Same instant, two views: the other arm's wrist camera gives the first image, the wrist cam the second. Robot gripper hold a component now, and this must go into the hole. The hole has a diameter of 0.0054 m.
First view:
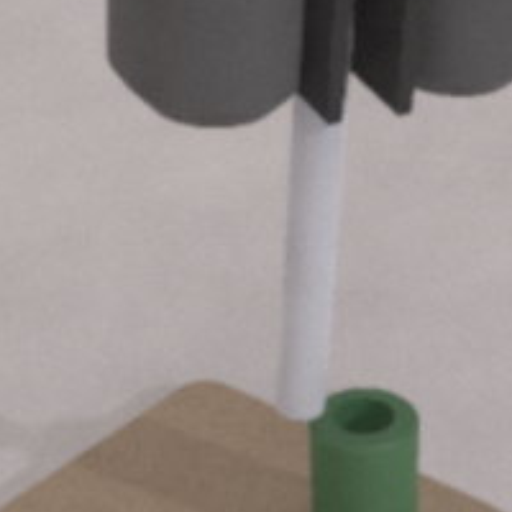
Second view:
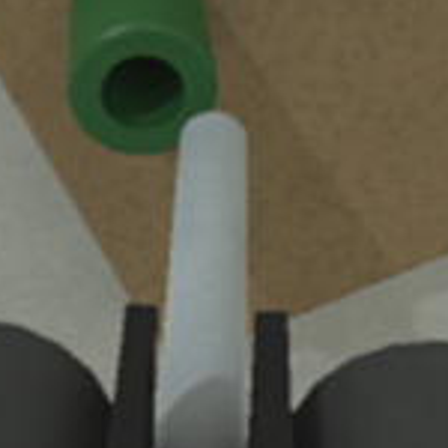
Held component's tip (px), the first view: x=299, y=406
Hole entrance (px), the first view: x=363, y=416
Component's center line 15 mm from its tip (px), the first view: x=309, y=251
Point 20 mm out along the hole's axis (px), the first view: x=362, y=209
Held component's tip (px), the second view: x=213, y=141
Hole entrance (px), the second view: x=142, y=93
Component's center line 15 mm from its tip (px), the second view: x=207, y=274
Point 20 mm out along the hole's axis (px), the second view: x=155, y=270
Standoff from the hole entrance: 0.3 mm
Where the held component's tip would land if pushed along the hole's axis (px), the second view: x=213, y=139
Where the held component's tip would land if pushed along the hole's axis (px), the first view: x=299, y=409
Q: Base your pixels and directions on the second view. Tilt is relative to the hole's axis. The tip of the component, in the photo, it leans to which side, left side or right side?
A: right
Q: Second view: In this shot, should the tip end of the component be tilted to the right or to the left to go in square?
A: It should be tilted to the left.
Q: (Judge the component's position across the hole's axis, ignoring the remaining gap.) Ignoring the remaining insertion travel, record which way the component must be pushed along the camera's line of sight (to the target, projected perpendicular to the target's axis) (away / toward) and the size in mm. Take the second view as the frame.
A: Toward, 3.9 mm
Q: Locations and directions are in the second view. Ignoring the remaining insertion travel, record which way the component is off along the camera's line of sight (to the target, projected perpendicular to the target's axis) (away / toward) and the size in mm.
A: Away, 3.9 mm
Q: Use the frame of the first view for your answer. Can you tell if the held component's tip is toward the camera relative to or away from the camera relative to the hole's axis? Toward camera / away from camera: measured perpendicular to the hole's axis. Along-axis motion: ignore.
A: Away
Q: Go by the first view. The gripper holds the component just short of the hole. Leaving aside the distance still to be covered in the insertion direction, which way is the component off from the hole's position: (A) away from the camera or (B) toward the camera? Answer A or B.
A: A
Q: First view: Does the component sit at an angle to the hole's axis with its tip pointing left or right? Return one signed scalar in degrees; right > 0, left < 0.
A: -5
